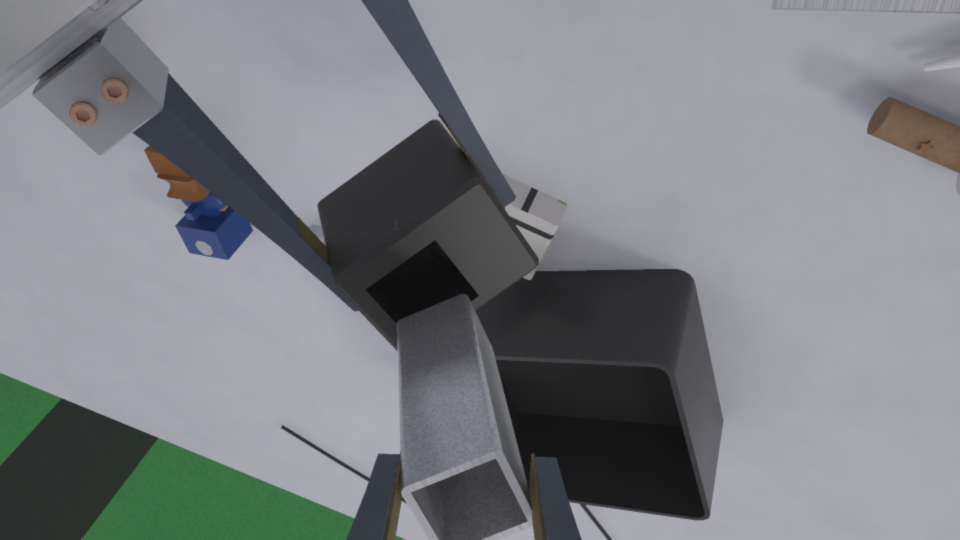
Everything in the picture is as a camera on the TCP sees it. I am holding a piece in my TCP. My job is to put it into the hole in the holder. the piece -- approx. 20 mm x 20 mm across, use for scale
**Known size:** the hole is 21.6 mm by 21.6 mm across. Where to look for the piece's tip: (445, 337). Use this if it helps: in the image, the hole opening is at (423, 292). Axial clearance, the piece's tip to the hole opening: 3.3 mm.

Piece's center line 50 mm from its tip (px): (463, 461)
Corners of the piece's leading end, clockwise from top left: (395, 321), (466, 292), (494, 352), (426, 380)
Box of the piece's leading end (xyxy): [395, 292, 494, 380]
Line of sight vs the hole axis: 33°
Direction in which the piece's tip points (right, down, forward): [-0.11, -0.42, 0.90]
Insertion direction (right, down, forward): [-0.27, -0.48, 0.83]
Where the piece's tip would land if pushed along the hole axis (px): (442, 330)
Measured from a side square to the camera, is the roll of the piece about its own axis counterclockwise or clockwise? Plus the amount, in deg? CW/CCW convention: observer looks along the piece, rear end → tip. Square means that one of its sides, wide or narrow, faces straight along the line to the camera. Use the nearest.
Counterclockwise, 16°
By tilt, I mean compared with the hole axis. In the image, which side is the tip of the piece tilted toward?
Right
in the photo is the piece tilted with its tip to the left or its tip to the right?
right
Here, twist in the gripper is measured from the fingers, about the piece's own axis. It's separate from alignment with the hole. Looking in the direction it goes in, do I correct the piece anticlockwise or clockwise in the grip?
clockwise
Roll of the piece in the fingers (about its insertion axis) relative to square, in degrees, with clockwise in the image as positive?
-24°
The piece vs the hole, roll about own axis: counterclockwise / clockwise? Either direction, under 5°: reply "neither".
Clockwise
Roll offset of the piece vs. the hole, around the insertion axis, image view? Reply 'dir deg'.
cw 11
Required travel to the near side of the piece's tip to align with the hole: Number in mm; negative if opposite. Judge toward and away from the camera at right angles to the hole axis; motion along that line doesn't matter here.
13.4
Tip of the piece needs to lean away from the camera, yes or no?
No
